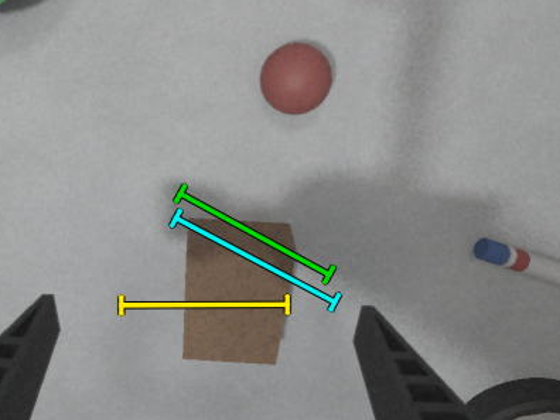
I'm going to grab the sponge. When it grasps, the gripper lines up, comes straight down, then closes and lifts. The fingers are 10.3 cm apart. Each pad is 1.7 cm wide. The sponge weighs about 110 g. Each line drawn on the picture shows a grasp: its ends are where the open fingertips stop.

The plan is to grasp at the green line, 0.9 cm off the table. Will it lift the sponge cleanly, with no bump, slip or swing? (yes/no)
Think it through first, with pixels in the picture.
Open fingertips: [180, 193] and [329, 274]
Way in: clear.
The fingers overlap it by 1.6 cm from their tips.
They meet a corner or a slope.
That's too steep for friction to hold.
Answer: no
